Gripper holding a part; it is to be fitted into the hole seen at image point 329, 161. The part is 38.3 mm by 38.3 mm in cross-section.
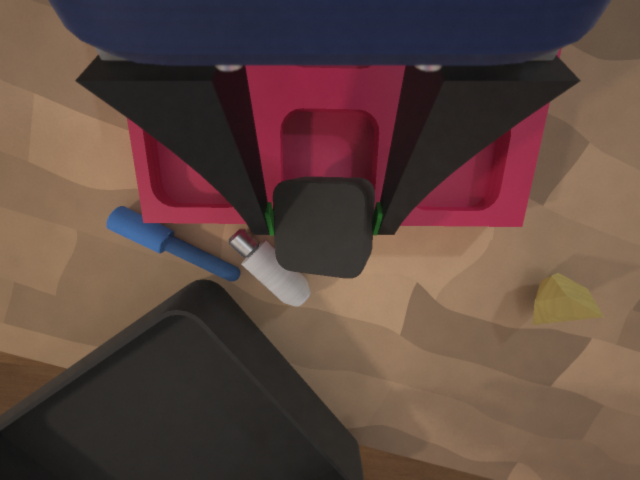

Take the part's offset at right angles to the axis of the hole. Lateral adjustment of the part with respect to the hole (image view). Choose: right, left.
Left
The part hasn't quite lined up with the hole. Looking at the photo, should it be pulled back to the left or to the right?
It should be pulled back to the left.
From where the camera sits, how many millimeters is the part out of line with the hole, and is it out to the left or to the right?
1.2 mm, to the right
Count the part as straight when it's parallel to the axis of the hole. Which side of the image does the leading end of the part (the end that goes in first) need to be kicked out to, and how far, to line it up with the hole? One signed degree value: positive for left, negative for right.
20°
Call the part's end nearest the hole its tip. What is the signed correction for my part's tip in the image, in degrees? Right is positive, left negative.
-20°
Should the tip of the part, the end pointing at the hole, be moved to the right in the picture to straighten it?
No
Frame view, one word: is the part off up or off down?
down
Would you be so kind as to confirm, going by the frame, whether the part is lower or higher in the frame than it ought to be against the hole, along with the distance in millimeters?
Lower, 25.6 mm
